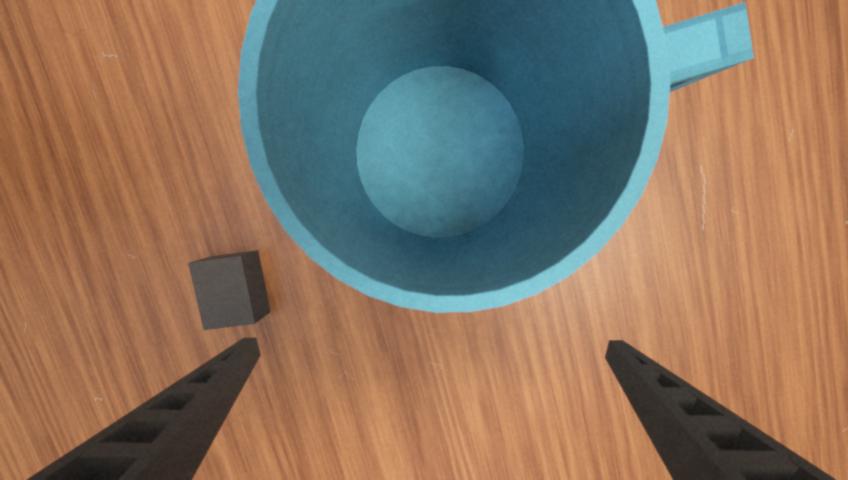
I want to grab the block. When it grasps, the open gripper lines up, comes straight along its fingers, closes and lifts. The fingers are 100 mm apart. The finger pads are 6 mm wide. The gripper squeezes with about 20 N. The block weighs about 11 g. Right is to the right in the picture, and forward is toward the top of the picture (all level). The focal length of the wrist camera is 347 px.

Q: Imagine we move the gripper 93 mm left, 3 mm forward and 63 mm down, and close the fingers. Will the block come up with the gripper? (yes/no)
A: yes

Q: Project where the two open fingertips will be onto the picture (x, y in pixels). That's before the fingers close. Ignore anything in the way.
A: [127, 280] and [338, 280]

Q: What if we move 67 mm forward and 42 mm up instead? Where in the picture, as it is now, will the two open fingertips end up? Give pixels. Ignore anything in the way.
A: [86, 37] and [792, 28]
